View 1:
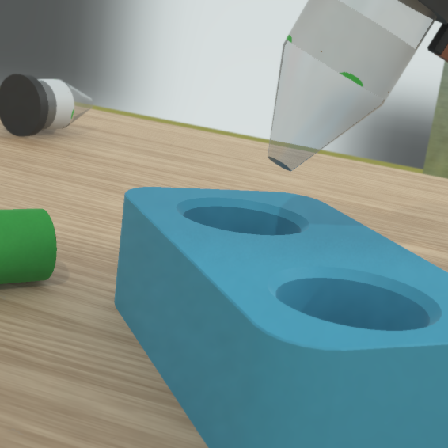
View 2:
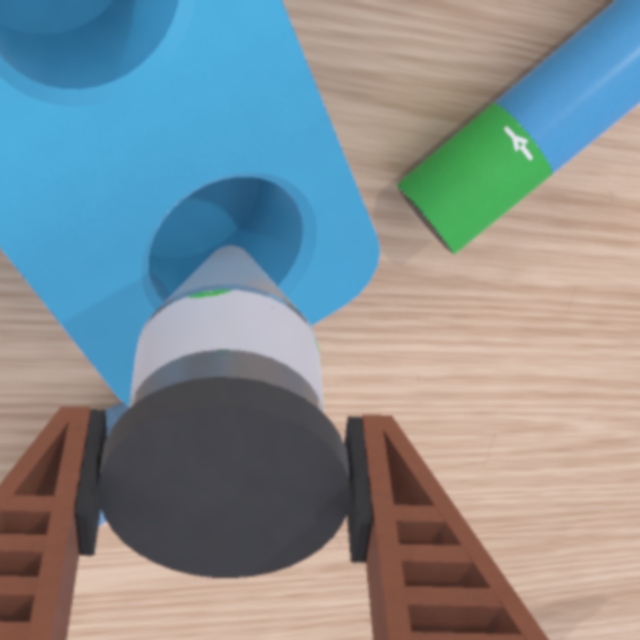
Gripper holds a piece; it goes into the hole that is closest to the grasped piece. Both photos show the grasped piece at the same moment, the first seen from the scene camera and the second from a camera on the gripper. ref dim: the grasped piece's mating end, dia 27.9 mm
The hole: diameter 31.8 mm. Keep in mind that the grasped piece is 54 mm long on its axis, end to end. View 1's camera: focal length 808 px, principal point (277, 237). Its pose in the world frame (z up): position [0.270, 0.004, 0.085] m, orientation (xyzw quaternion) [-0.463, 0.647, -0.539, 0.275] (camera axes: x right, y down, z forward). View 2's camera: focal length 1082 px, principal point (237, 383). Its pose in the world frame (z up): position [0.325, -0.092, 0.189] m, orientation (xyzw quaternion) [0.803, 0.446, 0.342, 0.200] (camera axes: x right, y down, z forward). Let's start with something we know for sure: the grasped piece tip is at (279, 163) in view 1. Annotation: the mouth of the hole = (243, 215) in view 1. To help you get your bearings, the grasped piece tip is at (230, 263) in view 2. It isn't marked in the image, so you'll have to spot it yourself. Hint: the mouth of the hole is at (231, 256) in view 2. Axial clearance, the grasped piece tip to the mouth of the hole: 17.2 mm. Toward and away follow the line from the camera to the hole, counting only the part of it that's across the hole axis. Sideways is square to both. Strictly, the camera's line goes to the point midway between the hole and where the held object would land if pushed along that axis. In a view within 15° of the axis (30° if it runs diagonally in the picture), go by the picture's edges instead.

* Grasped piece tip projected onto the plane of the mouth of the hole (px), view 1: (269, 230)
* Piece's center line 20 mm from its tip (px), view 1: (321, 93)
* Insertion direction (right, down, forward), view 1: [-0.14, 0.95, 0.27]
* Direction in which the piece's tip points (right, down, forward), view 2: [0.01, -0.66, 0.75]
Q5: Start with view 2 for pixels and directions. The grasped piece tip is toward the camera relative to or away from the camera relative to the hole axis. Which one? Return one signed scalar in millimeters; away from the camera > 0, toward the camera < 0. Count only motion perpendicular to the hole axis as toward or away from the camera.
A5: -13.6
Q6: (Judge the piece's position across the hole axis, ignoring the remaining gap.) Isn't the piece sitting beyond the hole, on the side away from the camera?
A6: No
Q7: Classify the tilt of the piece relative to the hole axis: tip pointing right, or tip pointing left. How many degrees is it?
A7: 19 degrees right
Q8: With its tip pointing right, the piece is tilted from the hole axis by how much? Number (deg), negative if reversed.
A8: 19
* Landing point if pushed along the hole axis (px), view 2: (195, 210)
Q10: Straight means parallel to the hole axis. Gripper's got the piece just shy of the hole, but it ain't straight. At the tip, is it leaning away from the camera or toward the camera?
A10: Away
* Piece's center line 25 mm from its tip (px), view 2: (228, 357)
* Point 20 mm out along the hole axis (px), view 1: (253, 141)
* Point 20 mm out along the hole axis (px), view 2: (272, 317)
